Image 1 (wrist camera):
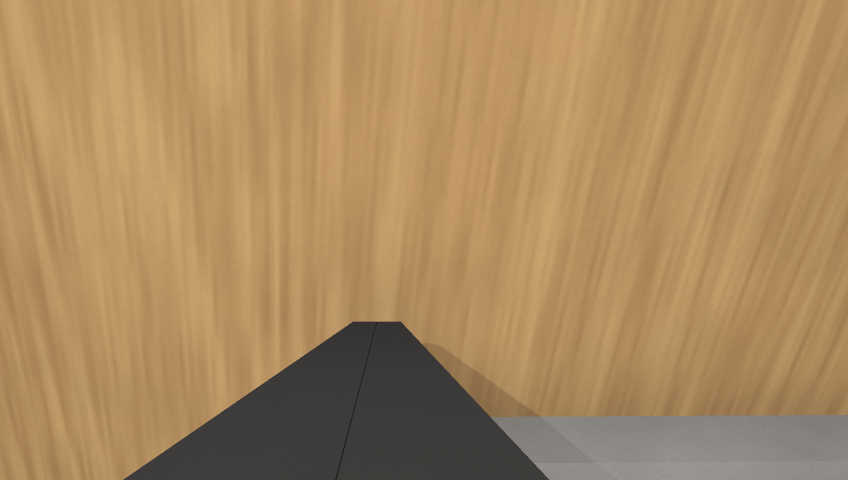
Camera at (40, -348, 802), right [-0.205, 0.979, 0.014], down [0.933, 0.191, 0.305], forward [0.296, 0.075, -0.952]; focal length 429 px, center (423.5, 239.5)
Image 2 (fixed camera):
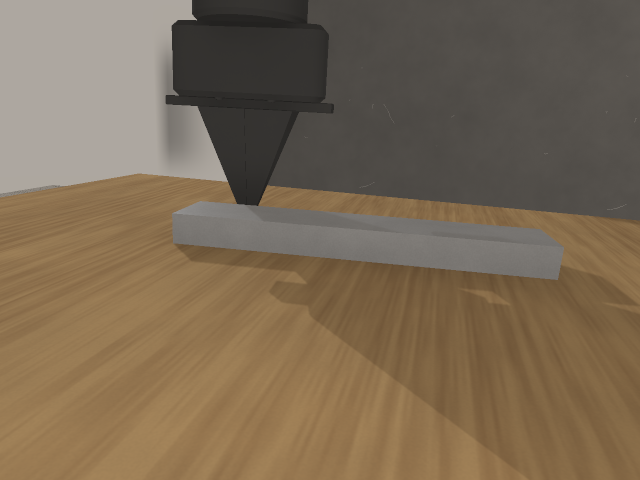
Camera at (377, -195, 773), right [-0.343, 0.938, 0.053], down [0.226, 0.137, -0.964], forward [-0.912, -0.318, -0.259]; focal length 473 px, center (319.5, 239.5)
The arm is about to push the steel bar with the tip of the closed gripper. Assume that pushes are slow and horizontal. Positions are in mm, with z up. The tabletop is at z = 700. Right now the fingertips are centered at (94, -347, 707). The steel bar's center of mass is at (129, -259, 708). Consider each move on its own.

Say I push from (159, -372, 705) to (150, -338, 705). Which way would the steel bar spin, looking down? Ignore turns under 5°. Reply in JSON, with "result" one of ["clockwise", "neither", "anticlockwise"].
{"result": "neither"}

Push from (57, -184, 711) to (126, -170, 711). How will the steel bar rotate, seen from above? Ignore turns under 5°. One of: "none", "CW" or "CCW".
CW

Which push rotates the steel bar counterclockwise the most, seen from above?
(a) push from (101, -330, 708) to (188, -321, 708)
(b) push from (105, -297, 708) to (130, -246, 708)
(a)
